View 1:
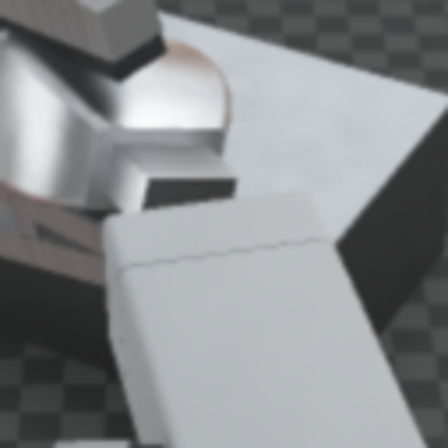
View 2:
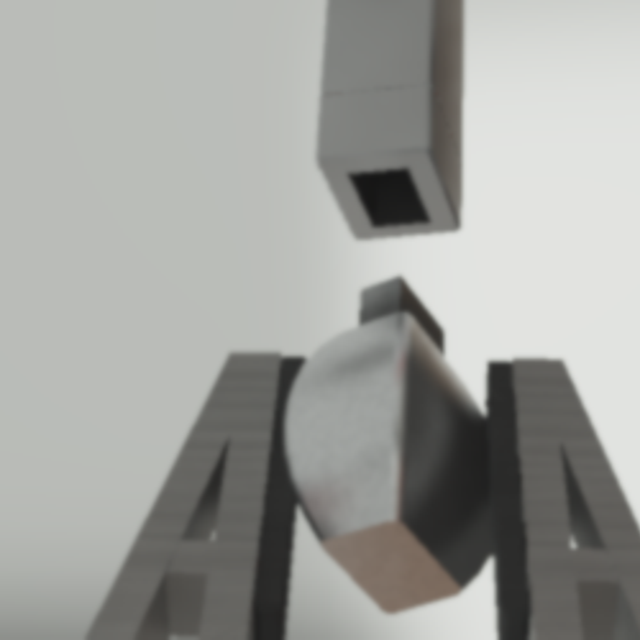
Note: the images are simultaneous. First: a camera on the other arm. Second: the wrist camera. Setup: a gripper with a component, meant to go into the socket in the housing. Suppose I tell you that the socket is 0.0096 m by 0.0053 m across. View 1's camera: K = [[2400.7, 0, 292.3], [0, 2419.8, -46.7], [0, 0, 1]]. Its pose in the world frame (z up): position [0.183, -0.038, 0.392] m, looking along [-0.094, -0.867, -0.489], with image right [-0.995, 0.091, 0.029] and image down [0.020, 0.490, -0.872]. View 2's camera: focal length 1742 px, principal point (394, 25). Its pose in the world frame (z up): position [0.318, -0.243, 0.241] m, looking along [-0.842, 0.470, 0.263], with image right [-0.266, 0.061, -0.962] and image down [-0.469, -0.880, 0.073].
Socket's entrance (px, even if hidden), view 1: (209, 264)
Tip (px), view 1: (188, 200)
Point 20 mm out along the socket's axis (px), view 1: (160, 130)
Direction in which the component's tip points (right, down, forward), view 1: [0.46, 0.34, -0.82]
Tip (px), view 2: (403, 308)
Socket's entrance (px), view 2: (390, 198)
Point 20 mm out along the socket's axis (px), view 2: (382, 396)
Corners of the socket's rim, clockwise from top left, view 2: (350, 174), (406, 169), (428, 221), (374, 226)
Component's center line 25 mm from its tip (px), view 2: (392, 546)
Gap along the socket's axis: 11 mm
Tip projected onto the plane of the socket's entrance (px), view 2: (407, 200)
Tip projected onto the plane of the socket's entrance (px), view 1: (217, 280)

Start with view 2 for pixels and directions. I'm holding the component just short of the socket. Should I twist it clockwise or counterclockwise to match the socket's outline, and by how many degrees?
Clockwise, 16.5 degrees.

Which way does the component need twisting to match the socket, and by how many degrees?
Clockwise, 16.5°

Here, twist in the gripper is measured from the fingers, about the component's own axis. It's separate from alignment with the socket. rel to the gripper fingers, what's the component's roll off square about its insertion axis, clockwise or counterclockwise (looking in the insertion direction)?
counterclockwise

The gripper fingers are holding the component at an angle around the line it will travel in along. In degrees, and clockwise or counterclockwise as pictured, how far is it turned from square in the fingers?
29.8 degrees, counterclockwise

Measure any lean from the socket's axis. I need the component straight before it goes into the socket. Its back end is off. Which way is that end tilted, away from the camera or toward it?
Toward the camera.

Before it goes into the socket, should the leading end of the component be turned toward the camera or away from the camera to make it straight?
toward

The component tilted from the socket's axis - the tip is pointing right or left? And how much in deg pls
Right, 0.6°

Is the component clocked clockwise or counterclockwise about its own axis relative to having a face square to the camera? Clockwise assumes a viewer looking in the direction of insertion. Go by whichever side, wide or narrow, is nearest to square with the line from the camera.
Counterclockwise
